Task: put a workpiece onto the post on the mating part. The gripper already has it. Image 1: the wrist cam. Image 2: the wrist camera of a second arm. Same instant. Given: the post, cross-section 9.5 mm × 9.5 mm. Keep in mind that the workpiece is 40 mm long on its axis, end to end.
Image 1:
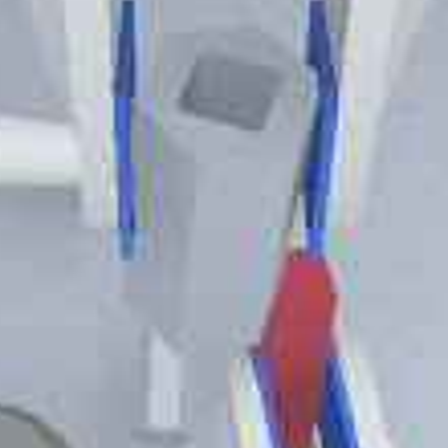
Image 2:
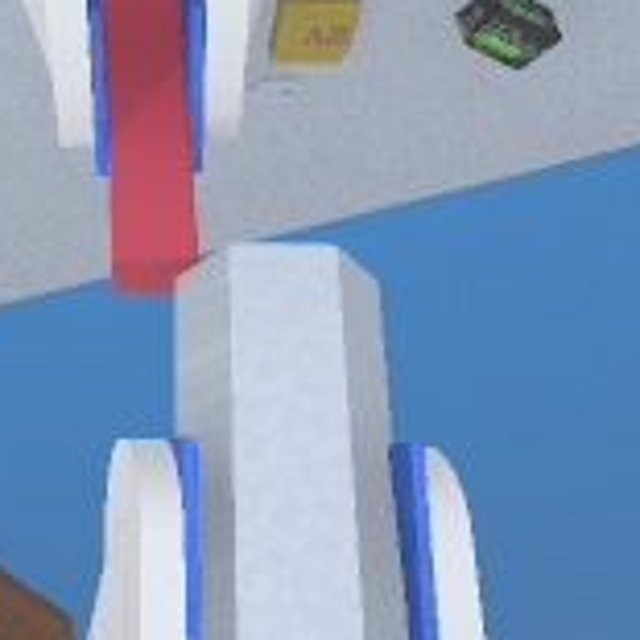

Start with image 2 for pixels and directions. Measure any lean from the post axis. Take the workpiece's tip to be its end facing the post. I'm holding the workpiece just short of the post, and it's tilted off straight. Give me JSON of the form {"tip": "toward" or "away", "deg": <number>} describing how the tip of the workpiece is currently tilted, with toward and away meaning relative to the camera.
{"tip": "away", "deg": 2}
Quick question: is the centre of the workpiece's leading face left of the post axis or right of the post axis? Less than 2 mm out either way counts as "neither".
right
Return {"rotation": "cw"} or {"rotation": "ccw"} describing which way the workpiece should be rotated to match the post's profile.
{"rotation": "ccw"}
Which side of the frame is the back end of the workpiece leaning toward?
Left
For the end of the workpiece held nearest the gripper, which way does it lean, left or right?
left
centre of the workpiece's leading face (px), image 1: [202, 290]
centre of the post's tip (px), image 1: [296, 277]
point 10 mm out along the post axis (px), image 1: [301, 234]
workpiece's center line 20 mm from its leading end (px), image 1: [214, 201]
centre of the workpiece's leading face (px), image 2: [276, 277]
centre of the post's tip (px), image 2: [155, 276]
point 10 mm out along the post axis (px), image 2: [160, 362]
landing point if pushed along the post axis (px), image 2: [275, 270]
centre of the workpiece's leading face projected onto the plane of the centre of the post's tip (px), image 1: [202, 294]
